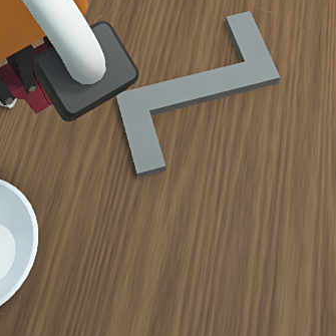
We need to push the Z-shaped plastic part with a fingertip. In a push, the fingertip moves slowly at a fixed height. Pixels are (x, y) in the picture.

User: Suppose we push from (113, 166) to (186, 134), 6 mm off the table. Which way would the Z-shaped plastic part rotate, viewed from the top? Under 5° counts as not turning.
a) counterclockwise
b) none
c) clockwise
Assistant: a
